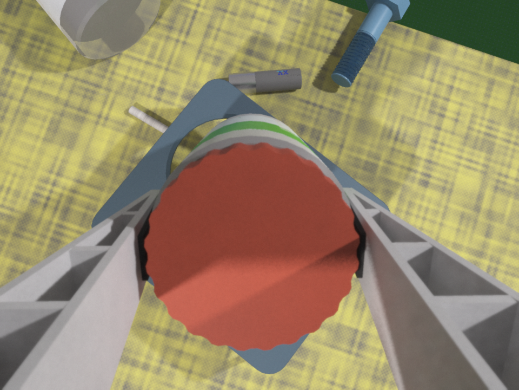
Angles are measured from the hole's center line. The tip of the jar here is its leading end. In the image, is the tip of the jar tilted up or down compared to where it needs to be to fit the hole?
up
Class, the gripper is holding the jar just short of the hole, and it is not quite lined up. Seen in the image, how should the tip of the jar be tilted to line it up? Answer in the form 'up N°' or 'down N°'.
down 20°
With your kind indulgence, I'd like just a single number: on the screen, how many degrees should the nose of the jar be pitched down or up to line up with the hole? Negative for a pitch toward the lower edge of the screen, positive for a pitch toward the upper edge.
-20°
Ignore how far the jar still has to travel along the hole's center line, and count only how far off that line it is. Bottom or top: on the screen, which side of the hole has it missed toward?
bottom
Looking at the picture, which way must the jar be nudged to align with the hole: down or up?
Up
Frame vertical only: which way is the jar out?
Toward the bottom
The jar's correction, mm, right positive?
-15.0 mm
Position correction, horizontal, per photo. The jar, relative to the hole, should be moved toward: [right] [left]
Left
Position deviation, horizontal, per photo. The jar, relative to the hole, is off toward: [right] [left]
Right
